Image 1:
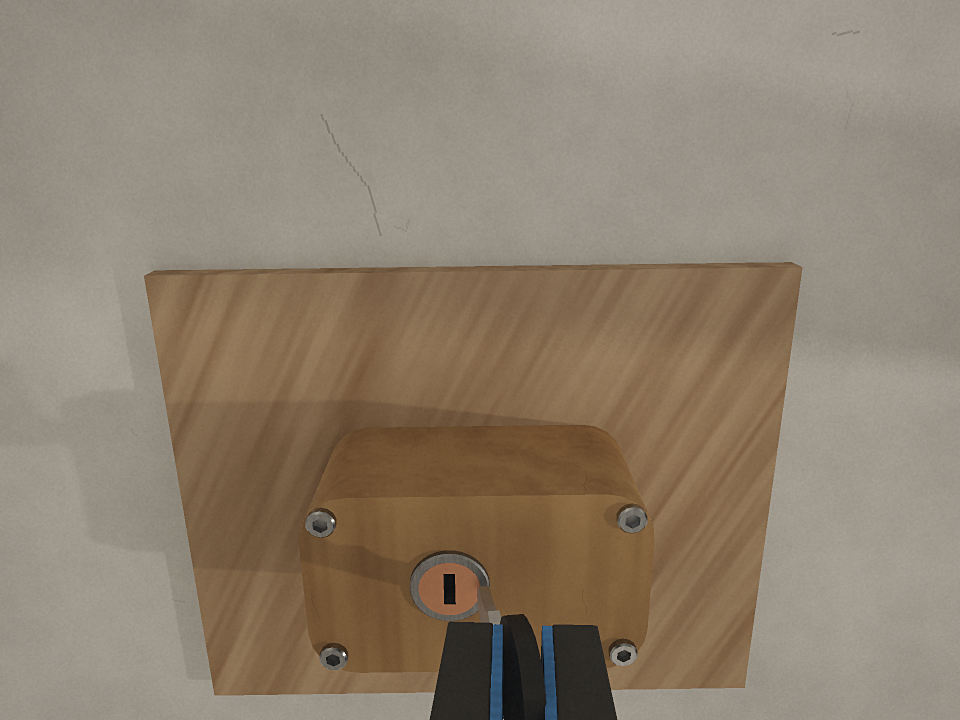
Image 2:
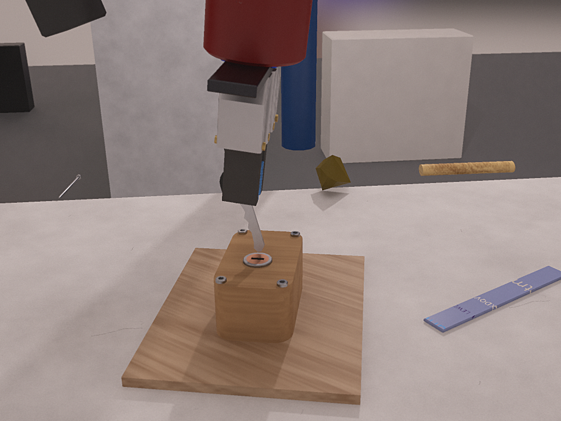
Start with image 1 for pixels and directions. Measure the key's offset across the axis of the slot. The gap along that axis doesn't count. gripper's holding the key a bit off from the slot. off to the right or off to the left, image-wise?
to the right
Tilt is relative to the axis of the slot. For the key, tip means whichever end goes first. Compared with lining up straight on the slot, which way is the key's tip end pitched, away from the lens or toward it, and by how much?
Away from the lens, 18°
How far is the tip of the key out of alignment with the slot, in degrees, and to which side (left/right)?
7 degrees, left
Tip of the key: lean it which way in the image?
Right
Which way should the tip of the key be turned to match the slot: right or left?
Right
